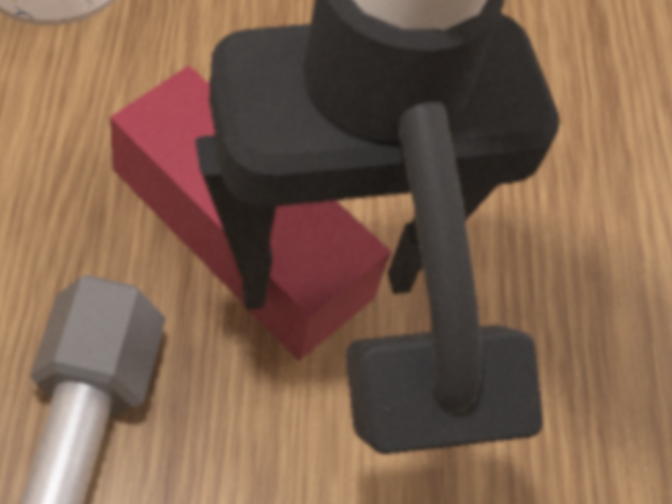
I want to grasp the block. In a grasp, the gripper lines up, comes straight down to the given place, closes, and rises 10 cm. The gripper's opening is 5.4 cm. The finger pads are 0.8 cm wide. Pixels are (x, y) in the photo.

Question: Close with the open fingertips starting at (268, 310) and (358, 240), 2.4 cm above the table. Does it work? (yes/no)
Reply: yes
